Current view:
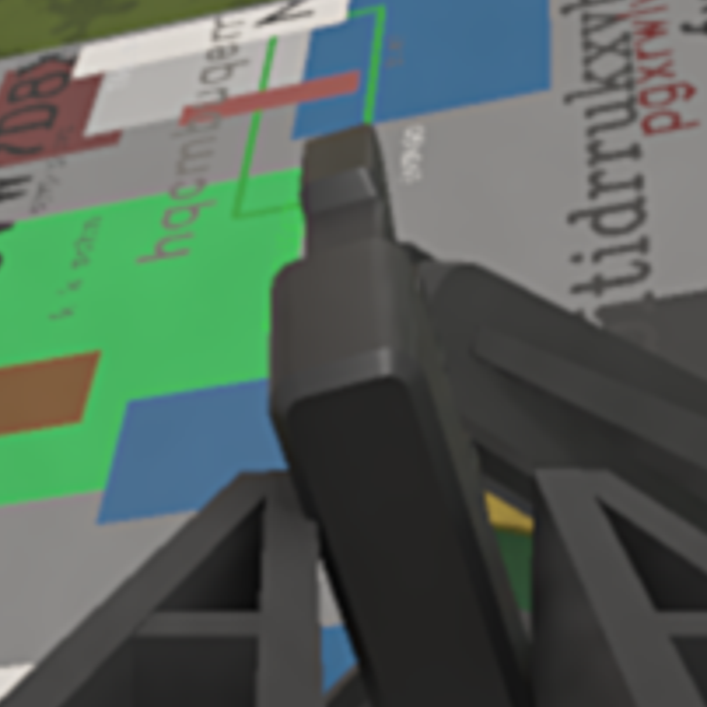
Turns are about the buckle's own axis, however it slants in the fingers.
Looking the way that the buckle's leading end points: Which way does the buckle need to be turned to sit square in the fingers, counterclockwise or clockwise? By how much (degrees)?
17° clockwise
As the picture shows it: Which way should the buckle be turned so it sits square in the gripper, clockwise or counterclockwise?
clockwise
